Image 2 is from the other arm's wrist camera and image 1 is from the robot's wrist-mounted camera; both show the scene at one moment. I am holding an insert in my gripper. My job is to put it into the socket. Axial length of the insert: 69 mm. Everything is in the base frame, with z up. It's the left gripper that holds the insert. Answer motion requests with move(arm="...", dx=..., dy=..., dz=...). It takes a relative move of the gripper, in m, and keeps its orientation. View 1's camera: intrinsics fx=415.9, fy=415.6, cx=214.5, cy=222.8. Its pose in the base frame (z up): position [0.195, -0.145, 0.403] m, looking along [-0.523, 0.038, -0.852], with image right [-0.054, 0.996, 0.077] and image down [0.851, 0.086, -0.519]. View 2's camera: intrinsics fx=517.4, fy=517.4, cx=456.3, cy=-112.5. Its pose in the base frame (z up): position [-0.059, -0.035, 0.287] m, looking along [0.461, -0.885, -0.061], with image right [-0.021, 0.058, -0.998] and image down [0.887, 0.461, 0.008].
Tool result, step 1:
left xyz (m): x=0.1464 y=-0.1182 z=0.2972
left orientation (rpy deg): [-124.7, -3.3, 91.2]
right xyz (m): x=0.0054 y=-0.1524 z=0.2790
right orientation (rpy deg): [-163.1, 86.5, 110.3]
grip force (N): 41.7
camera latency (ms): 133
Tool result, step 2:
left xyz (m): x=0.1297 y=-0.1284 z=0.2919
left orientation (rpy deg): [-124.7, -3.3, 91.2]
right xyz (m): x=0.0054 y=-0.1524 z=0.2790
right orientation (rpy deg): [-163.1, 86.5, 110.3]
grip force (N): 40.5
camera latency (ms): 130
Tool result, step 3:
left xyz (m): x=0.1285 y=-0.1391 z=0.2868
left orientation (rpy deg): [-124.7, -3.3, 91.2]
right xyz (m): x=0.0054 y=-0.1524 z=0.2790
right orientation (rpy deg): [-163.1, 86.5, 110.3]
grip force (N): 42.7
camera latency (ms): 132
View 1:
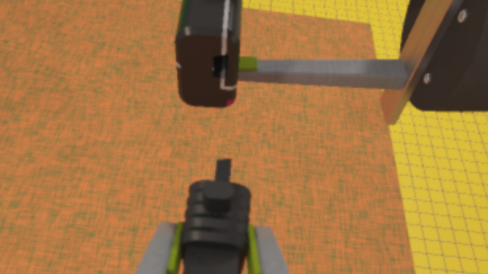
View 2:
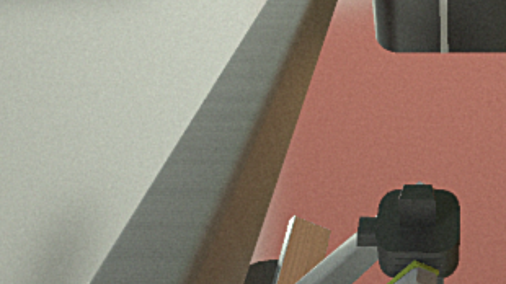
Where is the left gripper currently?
x=0.1285 y=-0.1391 z=0.2868
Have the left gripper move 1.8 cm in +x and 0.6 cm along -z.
move(arm="left", dx=0.0180, dy=0.0000, dz=-0.0060)
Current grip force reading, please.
42.7 N
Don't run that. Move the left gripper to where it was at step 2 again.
move(arm="left", dx=0.0012, dy=0.0107, dz=0.0051)
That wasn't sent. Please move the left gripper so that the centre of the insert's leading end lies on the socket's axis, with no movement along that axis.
move(arm="left", dx=-0.0002, dy=-0.0042, dz=-0.0084)
